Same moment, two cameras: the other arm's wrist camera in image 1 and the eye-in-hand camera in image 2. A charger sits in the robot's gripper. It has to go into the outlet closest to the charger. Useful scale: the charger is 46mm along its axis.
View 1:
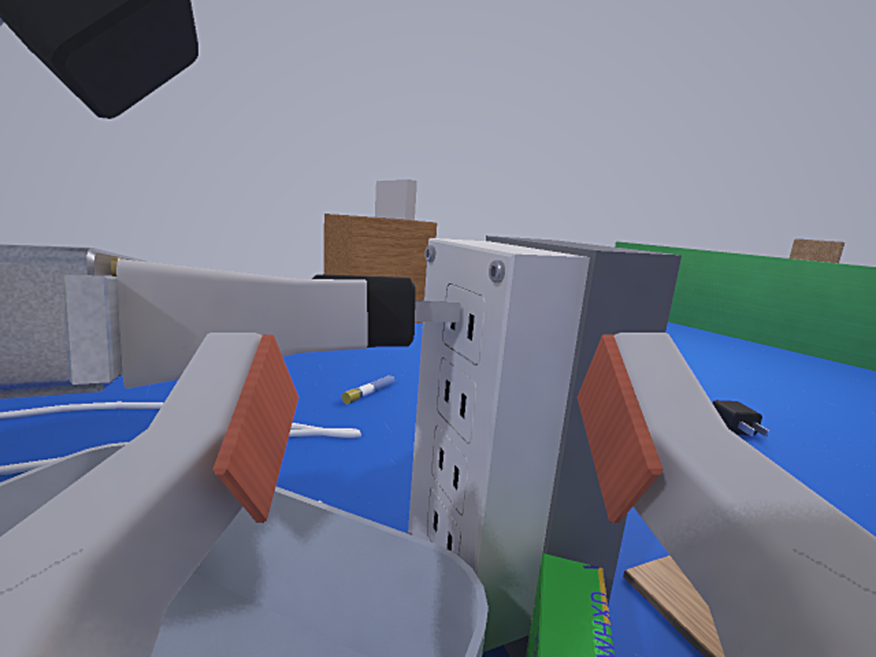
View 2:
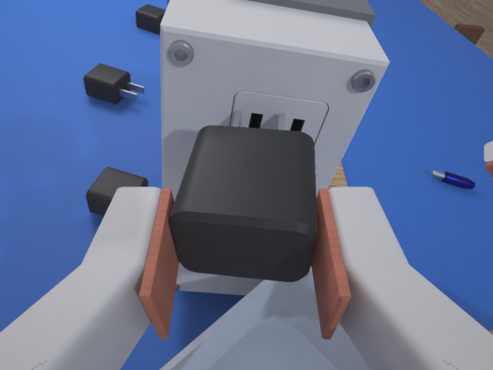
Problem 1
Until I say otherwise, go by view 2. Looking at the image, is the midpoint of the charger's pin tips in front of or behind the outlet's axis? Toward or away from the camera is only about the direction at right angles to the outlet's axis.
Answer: in front

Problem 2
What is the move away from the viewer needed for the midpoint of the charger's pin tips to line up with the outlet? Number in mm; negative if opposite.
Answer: 3.9

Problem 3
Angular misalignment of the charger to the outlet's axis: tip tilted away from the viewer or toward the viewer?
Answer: away

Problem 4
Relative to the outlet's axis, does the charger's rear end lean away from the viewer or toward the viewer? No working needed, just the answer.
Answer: toward

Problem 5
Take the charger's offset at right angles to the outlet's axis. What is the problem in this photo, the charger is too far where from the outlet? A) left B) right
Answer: A

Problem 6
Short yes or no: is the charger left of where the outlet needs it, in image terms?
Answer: Yes

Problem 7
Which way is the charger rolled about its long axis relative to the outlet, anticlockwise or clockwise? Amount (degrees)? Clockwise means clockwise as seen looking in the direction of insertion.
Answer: anticlockwise, 9°

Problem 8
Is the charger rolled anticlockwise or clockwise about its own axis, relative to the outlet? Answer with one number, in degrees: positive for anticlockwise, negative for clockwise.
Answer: 9
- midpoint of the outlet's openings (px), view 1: (461, 322)
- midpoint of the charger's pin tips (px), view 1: (453, 311)
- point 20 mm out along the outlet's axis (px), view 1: (404, 323)
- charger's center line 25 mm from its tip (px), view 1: (380, 310)
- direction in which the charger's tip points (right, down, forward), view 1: [0.95, 0.00, 0.30]
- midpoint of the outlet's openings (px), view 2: (275, 127)
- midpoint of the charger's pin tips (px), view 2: (260, 120)
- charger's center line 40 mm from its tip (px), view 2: (244, 229)
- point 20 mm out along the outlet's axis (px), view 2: (279, 174)
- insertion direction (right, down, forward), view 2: [0.00, -0.73, 0.68]
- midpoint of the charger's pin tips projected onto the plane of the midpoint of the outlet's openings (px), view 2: (260, 118)
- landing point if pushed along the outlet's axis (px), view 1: (455, 311)
